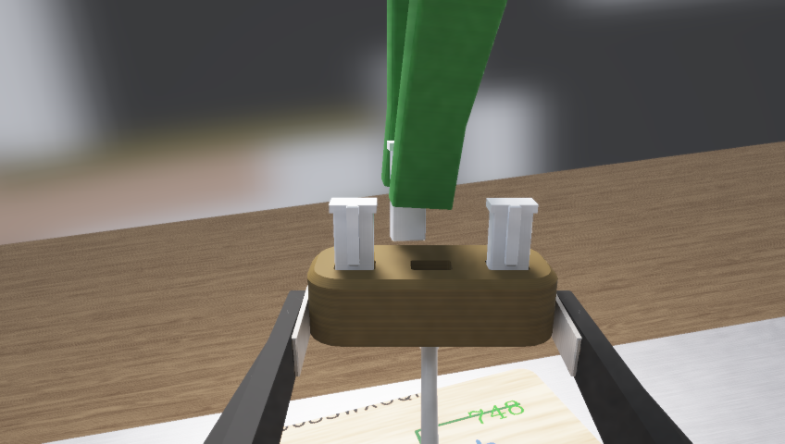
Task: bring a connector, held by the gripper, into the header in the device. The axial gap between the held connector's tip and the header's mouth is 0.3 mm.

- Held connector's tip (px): [407, 238]
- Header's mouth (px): [431, 265]
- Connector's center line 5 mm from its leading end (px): [407, 220]
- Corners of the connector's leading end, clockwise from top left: [389, 236], [422, 235], [425, 240], [392, 241]
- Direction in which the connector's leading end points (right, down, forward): [0.00, 0.97, 0.24]
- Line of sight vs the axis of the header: 67.9°
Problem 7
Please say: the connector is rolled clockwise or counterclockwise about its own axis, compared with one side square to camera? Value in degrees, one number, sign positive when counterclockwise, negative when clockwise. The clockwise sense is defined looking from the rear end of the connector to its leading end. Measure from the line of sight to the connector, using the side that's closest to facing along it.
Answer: 9.2
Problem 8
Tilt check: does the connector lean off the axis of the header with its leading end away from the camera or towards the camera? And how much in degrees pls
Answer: Towards, 3.2°
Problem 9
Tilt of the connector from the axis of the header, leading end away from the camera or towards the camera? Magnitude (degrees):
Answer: Towards, 3.2°
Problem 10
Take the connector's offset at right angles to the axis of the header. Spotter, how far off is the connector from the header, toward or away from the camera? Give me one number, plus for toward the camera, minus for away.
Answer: -18 mm
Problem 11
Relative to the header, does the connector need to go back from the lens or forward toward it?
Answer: Forward toward the lens, 18 mm.
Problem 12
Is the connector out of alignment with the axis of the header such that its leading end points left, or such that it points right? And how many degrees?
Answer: Right, 0.1°
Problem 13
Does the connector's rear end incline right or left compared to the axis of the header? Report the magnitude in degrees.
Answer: Left, 0.1°
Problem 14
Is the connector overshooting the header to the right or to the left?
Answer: left
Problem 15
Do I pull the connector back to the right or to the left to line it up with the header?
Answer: right
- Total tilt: 3.2°
